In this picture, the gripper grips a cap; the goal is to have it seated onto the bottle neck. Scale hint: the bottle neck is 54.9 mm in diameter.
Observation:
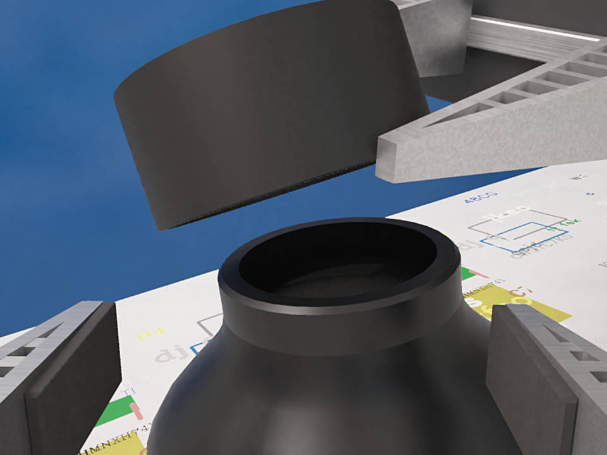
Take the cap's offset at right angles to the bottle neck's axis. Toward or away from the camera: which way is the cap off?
Toward the camera
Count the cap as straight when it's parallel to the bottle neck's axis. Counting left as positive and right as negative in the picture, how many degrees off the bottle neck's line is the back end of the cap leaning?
11°
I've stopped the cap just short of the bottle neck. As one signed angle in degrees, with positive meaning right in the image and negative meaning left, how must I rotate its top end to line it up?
11°
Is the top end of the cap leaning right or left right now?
Left
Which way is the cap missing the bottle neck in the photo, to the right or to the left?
It's missing it to the left.
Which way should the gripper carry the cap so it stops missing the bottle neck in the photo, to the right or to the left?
It should carry it to the right.
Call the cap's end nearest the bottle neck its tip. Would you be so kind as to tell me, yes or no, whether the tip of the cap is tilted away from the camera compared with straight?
No
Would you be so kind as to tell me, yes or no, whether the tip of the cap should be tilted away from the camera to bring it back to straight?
Yes
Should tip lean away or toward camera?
away
